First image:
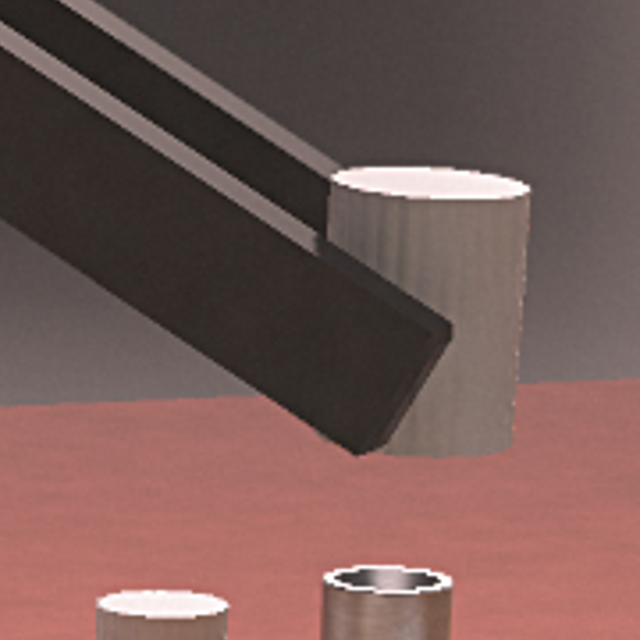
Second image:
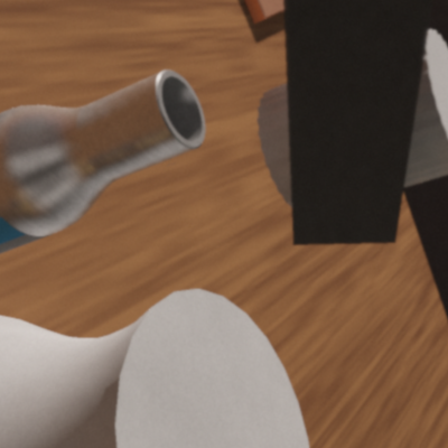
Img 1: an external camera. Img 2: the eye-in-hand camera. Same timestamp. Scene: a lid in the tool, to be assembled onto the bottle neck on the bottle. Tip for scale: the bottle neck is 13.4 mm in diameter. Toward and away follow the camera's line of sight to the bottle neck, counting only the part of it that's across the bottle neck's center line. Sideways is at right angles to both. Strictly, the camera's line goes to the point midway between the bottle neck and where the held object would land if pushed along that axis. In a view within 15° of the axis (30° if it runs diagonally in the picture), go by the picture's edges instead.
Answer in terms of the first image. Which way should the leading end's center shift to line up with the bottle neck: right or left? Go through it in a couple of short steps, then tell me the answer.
Leading end at (413, 437), bottle neck at (388, 579)
Gap along the axis ≈ 17.1 mm
Pushed straight on, it lands at (405, 605)
Its miss has a component of 18.7 px right
Scale that way ≈ 9.93 px/mm
Offset = 18.7 / 9.93 = 1.9 mm
Answer: Left

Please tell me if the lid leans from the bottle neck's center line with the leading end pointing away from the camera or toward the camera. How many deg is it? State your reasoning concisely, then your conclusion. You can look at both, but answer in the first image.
If it were straight, the lid would be seen about 80° from end-on
It's seen about 79° from end-on
Its rear end leans 80 - 79 = 1° toward the camera, so its leading end points away from the camera
Answer: Away, 1°

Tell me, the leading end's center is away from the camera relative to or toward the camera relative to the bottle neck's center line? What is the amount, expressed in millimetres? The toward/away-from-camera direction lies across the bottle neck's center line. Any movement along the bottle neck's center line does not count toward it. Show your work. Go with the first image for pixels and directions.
The first image: leading end at (413, 437), bottle neck at (388, 579)
The second image: leading end at (290, 152), bottle neck at (182, 109)
Let g be the gap along the axis, d the offset away from the first image's camera, and s the offset to the right in the first image
s ≈ 1.9 mm
In the first image it looks 14.2 mm out along the axis: 0.98 g + 0.2 d = 14.2
In the second image it looks 12.2 mm across the axis (down is positive): -0.85 d + 0.52 s = 12.2
Solving: g = 17.2 mm, d = -13.2 mm
Answer: Toward, 13.2 mm

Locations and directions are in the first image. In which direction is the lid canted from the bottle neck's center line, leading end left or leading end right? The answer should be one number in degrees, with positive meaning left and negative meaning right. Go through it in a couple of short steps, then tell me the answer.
Leading end at (413, 437)
20 mm back along its center line: (427, 240)
If it were straight, that would be at (423, 239)
The difference has a component of 4.0 px right
At about 10.09 px/mm, that's 4.0 / 10.09 = 0.4 mm
Its rear end leans asin(0.4 / 20) = 1° that way, so its leading end points left
Answer: 1
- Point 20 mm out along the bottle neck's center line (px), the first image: (397, 386)
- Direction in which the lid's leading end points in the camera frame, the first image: [-0.08, 0.99, 0.10]
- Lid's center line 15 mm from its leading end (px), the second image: (381, 122)
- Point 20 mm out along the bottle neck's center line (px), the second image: (288, 64)
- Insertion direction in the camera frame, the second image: [-0.86, 0.24, 0.44]
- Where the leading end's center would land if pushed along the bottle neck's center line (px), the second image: (198, 186)
